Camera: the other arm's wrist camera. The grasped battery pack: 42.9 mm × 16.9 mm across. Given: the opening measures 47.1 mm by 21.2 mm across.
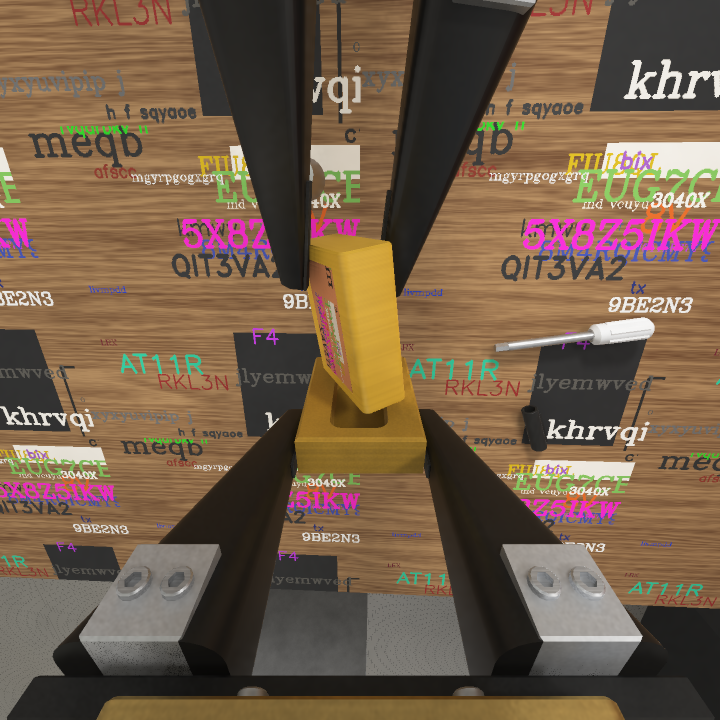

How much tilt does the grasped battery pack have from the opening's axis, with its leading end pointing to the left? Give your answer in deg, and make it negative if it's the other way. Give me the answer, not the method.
-8
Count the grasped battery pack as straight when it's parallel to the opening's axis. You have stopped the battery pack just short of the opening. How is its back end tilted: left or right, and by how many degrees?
Left, 8°
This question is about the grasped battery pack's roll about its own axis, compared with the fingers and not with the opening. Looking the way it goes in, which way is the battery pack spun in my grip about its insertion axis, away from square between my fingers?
Counterclockwise
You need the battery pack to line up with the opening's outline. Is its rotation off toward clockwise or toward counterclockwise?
It's off toward counterclockwise.
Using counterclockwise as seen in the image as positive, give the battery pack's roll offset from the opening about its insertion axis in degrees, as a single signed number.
26
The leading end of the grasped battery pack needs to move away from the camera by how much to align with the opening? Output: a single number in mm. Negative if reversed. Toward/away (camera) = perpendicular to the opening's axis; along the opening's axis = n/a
2.5
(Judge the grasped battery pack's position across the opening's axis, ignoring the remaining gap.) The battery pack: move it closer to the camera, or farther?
Farther
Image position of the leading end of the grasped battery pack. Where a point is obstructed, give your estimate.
(360, 381)
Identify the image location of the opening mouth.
(359, 390)
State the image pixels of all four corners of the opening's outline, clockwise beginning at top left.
(337, 363), (381, 363), (389, 427), (328, 427)
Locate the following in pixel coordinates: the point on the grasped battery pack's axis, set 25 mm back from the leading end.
(351, 323)
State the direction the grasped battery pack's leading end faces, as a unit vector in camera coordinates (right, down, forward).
[0.13, 0.88, 0.45]
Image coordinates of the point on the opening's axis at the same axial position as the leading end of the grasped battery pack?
(359, 378)
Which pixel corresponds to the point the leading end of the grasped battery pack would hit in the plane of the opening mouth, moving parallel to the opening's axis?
(360, 393)
